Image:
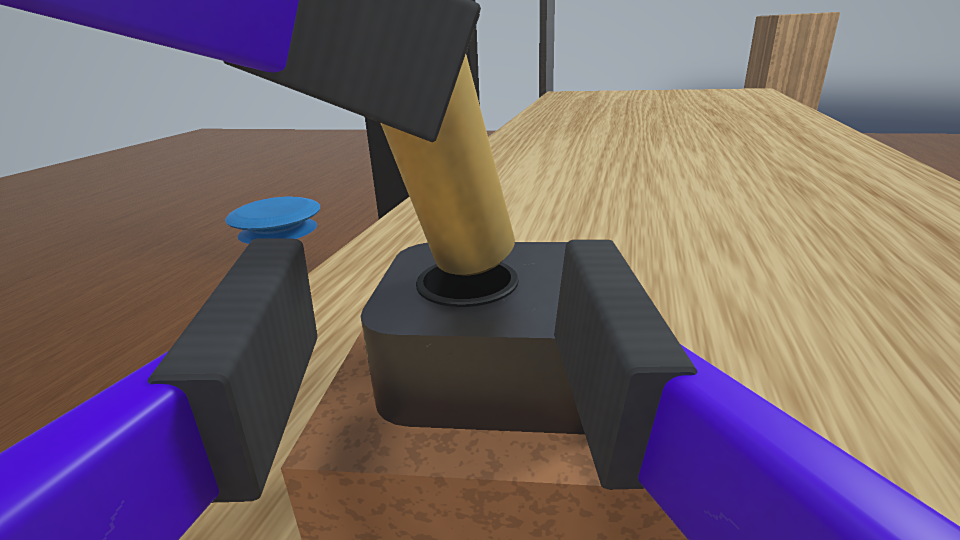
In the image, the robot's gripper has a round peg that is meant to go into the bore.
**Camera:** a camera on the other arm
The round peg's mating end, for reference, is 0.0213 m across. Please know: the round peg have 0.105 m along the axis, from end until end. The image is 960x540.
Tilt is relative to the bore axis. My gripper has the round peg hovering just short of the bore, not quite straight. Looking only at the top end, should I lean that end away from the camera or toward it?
Away from the camera.

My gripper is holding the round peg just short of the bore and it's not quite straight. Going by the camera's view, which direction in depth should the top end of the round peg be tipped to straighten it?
Away from the camera

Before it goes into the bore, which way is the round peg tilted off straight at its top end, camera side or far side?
Camera side

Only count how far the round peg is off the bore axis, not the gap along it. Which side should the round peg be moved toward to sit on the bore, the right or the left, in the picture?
left

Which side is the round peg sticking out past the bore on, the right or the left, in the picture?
right

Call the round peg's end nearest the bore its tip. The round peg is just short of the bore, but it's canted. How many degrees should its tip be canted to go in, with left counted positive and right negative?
+13°
